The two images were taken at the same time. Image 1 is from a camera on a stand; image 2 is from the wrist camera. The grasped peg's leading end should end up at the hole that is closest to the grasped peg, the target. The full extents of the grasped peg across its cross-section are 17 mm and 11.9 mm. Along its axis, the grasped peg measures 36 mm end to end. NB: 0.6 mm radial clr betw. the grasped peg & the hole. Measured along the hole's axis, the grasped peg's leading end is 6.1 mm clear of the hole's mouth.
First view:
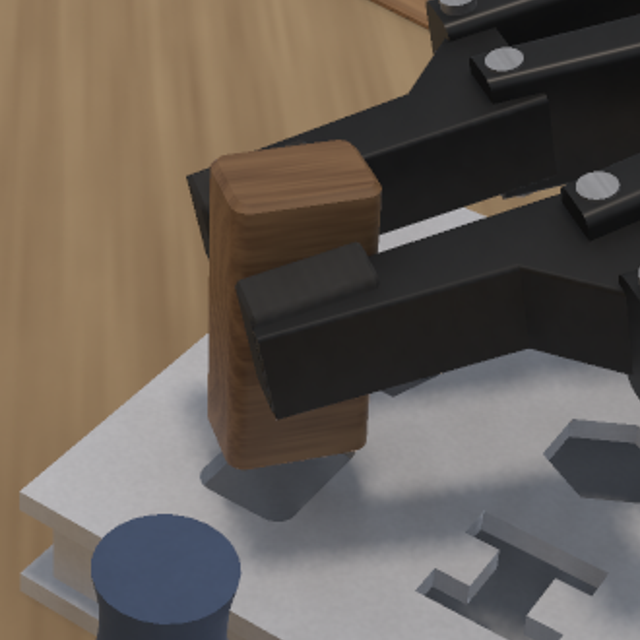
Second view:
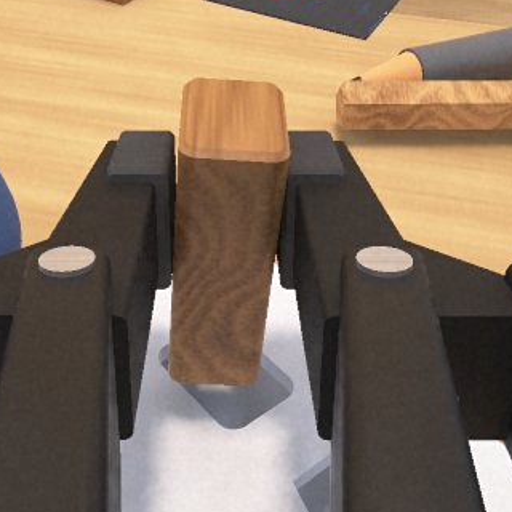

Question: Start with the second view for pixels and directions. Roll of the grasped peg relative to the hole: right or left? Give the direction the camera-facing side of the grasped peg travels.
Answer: Left

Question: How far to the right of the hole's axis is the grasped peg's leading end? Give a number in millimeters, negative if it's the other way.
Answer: -1.8

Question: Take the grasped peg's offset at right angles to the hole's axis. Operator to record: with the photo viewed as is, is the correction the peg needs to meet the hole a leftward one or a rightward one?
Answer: Rightward

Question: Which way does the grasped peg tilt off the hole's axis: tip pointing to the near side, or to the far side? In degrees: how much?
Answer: Near side, 2°

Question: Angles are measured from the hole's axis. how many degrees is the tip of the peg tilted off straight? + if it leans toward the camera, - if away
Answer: +2°

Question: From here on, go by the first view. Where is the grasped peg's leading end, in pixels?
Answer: (286, 432)

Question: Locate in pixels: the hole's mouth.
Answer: (278, 462)

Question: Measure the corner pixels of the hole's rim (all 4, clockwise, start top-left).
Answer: (190, 479), (275, 401), (364, 445), (282, 528)

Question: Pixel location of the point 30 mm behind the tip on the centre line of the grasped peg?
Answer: (293, 218)

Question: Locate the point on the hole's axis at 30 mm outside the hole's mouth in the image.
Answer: (295, 259)

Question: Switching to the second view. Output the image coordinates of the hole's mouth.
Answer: (225, 370)

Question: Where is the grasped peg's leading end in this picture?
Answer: (213, 340)

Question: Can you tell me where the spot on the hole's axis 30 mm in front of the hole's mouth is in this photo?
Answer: (233, 204)

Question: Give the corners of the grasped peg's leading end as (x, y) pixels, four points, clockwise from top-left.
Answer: (178, 300), (249, 304), (252, 385), (173, 382)

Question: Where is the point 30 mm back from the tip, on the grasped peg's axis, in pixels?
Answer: (230, 158)

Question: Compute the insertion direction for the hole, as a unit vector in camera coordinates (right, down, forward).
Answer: [-0.03, 0.78, 0.62]

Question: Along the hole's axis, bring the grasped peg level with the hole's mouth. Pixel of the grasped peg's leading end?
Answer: (212, 370)

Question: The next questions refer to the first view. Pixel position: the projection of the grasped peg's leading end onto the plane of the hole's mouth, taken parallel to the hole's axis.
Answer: (282, 472)

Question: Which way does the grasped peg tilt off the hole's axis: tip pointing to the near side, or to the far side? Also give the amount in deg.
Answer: Near side, 1°

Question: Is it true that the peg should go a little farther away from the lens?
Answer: Yes

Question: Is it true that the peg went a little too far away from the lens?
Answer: No
